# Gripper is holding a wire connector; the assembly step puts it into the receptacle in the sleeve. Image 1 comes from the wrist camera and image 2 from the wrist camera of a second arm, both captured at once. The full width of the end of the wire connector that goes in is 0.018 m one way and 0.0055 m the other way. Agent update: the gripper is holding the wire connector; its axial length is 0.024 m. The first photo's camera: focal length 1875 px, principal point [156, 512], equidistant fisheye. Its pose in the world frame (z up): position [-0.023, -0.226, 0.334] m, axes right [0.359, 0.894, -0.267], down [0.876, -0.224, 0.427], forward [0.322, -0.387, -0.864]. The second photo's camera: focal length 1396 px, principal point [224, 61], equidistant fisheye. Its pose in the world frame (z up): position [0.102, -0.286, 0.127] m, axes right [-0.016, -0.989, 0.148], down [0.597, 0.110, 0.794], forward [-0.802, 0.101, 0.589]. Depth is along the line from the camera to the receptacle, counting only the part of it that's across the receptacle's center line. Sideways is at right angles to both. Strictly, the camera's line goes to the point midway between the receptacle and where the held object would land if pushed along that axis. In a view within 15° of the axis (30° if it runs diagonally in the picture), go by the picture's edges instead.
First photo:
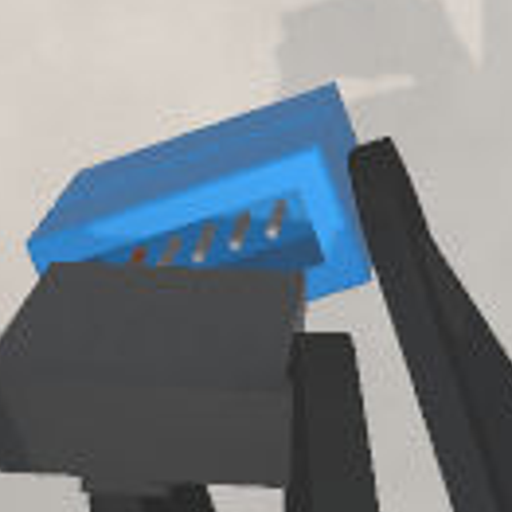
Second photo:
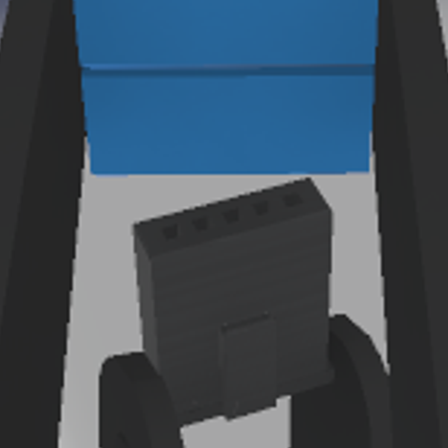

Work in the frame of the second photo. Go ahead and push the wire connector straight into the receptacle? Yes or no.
No. Twist the wire connector 21° counterclockwise, as seen from its rear end. Then guide it straight in.
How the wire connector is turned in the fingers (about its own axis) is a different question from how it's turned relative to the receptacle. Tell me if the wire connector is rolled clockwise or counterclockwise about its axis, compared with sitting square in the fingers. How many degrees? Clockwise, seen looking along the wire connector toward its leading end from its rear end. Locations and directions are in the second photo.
0°
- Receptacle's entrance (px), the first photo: [195, 263]
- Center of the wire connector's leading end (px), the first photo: [178, 302]
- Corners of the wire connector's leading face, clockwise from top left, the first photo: [52, 259], [307, 271], [305, 345], [53, 333]
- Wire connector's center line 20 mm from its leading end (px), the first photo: [134, 405]
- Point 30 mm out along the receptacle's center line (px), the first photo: [133, 408]
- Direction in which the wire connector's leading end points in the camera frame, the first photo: [0.14, -0.41, 0.90]
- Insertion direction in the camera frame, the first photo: [0.14, -0.41, 0.90]
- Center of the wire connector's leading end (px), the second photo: [232, 215]
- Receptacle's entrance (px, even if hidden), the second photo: [230, 136]
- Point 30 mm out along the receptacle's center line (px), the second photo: [236, 364]
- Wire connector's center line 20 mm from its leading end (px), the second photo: [236, 360]
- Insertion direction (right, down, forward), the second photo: [-0.02, -0.81, -0.58]
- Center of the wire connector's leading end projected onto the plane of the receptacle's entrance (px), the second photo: [230, 136]
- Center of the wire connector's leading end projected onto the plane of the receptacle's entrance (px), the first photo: [195, 263]
